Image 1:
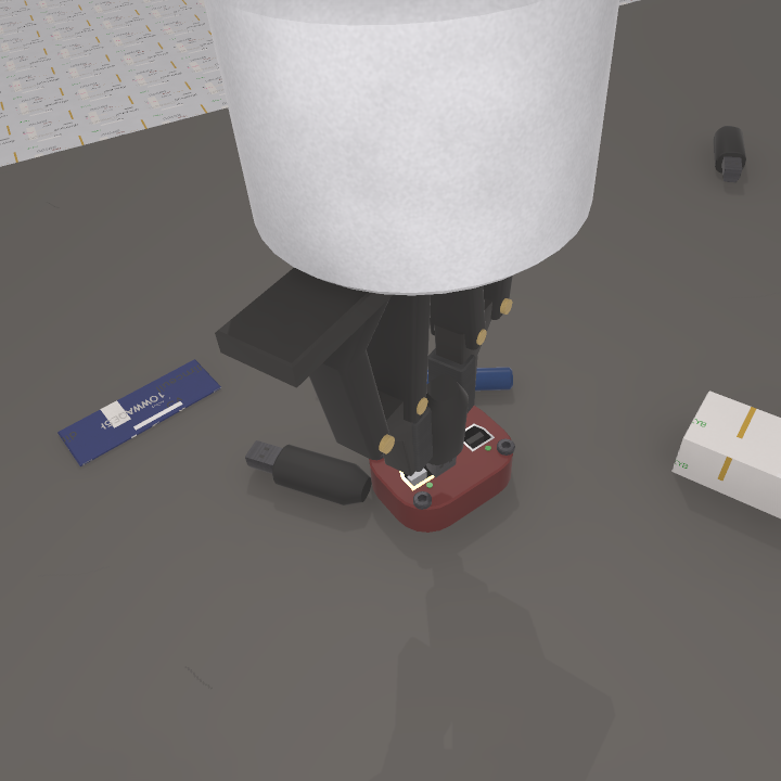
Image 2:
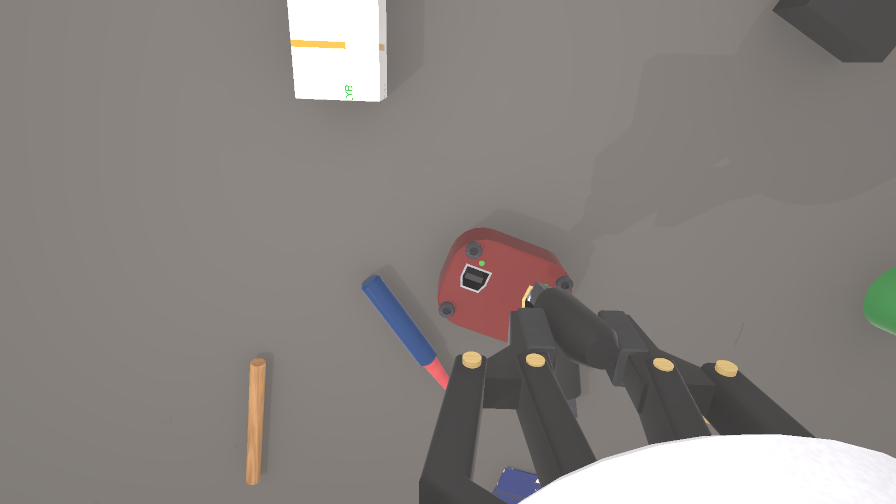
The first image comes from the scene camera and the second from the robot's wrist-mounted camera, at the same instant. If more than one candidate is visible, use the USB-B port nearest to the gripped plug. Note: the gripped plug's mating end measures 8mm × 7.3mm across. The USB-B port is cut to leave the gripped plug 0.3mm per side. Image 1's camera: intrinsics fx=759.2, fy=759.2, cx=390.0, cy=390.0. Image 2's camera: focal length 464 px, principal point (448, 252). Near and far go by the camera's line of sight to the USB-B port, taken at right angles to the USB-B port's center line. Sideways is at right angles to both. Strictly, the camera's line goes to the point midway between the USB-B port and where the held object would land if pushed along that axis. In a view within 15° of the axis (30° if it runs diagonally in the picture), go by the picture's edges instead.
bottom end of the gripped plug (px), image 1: (438, 463)
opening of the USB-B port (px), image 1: (416, 472)
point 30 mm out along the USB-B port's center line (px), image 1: (414, 411)
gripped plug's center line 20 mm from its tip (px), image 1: (440, 432)
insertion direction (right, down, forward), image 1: [0.05, 0.69, 0.72]
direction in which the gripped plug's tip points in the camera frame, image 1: [0.03, 0.54, 0.84]
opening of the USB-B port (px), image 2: (536, 302)
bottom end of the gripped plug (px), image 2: (541, 294)
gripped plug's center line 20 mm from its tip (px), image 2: (564, 317)
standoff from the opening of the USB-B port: 9.2 mm
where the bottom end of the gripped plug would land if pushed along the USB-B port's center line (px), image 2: (536, 282)
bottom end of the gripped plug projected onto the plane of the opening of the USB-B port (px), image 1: (438, 480)
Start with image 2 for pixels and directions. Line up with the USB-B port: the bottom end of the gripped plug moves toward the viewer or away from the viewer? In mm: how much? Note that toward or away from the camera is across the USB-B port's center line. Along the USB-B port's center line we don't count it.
away, 7.6 mm
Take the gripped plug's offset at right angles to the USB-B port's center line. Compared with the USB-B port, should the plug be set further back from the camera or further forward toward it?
Further back
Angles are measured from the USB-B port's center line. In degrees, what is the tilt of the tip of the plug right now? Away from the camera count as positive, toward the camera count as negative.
+3°
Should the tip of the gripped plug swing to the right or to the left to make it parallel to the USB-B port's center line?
right
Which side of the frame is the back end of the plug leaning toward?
Right
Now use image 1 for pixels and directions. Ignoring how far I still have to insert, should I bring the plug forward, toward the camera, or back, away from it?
I should bring it back.
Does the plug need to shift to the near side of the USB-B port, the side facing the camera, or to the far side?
far
